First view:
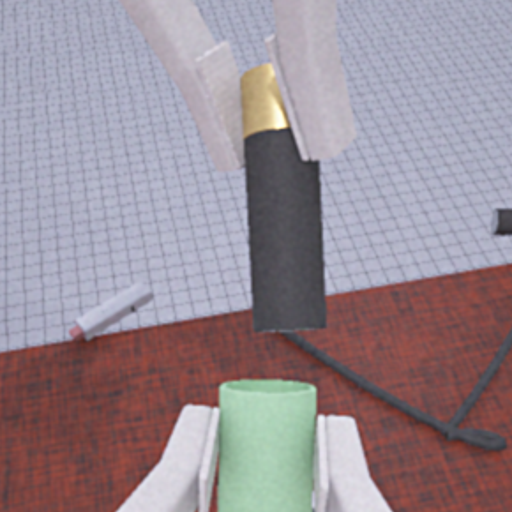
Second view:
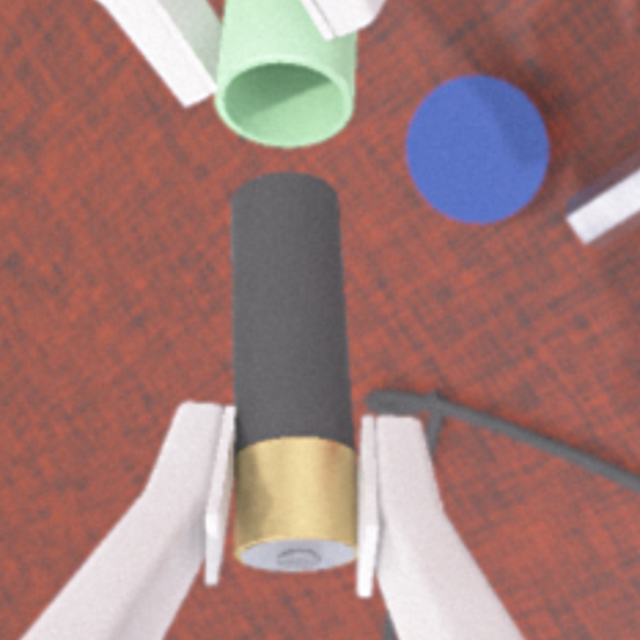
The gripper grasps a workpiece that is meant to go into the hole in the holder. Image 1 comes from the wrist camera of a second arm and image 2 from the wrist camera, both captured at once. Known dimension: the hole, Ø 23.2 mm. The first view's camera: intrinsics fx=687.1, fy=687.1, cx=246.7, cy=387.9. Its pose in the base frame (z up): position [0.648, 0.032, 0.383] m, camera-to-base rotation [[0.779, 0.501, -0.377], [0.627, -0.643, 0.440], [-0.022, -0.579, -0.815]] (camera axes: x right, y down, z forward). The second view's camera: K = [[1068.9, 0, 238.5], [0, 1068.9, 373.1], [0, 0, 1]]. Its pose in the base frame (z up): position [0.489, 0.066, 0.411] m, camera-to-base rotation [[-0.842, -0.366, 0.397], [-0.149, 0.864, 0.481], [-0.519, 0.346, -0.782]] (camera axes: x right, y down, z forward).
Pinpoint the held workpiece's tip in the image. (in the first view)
(290, 330)
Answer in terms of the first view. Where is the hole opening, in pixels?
(268, 386)
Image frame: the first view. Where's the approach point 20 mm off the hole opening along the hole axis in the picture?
(269, 312)
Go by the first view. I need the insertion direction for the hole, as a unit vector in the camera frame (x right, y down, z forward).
[-0.02, 0.99, 0.14]
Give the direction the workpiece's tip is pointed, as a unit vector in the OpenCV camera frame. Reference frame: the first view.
[0.05, 1.00, 0.07]
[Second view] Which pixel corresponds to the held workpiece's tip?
(284, 202)
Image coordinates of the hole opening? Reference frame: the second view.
(283, 104)
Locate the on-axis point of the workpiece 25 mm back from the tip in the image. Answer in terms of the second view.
(289, 316)
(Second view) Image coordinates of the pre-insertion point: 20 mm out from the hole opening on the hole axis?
(276, 191)
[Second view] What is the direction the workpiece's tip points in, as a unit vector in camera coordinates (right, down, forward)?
[-0.01, -0.90, 0.43]
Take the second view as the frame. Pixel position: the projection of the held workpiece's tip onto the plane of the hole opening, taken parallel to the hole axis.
(289, 141)
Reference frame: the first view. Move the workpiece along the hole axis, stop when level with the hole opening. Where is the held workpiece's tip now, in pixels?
(288, 382)
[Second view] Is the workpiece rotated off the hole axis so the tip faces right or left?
Left
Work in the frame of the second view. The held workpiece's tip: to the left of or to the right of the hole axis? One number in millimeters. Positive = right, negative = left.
2
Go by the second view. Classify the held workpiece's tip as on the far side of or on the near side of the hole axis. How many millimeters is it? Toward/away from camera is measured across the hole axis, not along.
11 mm to the far side
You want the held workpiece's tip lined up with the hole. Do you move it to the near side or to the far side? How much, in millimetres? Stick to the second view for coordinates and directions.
11 mm to the near side
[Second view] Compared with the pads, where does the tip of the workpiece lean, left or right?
Left
